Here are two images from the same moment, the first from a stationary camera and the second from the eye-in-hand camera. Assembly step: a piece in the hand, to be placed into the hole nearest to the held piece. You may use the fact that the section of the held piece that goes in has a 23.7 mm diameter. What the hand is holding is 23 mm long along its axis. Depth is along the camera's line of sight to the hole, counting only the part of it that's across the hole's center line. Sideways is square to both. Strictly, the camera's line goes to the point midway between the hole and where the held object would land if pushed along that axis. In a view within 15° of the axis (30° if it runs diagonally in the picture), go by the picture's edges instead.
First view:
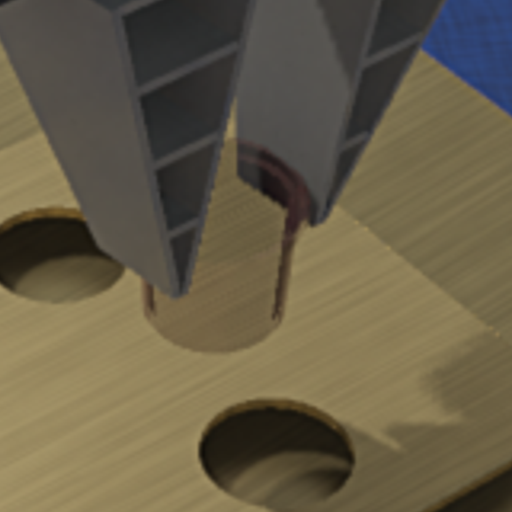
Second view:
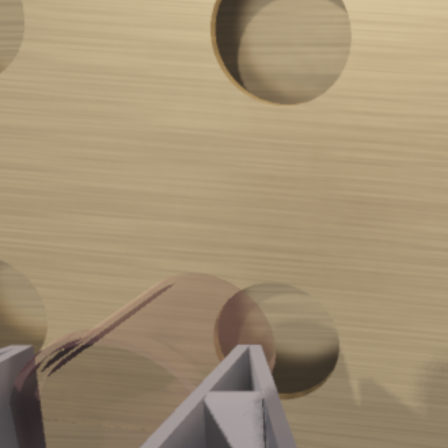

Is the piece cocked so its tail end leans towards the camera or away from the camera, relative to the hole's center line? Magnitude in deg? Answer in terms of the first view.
4° towards

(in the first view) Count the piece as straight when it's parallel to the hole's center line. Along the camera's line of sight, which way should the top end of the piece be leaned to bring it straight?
Away from the camera

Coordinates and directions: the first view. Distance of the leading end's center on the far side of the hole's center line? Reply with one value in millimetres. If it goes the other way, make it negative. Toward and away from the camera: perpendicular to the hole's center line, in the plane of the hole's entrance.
+7.8

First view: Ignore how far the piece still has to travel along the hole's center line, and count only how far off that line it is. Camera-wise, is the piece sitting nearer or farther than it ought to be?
farther
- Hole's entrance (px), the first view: [276, 452]
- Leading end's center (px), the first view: [213, 300]
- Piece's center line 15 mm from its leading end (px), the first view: [216, 235]
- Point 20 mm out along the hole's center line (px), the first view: [284, 365]
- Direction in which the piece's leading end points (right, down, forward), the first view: [0.01, 0.66, 0.75]
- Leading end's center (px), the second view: [204, 341]
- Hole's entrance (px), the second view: [276, 342]
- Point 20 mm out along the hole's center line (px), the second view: [241, 400]
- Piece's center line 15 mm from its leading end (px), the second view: [151, 400]
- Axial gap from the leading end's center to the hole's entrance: 26.0 mm
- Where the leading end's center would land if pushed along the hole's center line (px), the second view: [258, 276]
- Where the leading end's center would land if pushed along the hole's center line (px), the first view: [206, 414]

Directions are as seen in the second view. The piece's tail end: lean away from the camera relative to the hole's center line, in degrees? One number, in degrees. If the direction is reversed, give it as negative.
+4

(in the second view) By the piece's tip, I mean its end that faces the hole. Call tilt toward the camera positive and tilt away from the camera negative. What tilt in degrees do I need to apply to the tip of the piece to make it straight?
-4°
